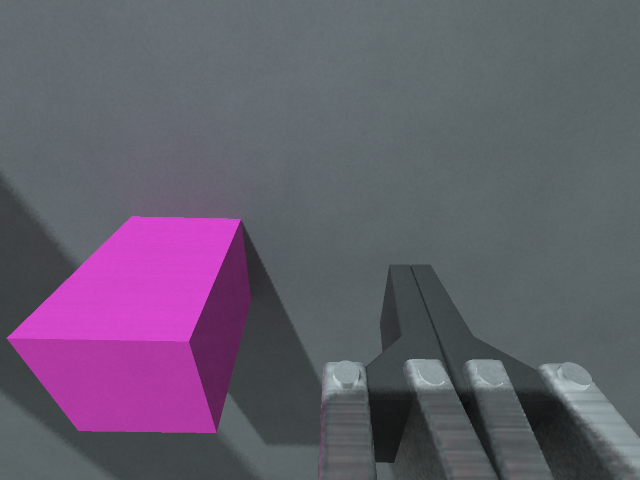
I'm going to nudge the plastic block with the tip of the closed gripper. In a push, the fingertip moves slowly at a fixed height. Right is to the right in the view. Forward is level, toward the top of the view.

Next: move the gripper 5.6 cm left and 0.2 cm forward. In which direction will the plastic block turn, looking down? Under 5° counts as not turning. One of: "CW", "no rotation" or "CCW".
no rotation

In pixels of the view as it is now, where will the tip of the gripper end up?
[212, 292]

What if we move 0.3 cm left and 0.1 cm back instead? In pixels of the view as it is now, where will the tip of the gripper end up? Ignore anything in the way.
[393, 299]

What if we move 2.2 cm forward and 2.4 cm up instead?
[447, 299]

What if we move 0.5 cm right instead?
[420, 296]

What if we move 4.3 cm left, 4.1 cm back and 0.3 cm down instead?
[272, 373]

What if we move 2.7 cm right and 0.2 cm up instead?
[499, 301]

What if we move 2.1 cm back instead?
[394, 342]
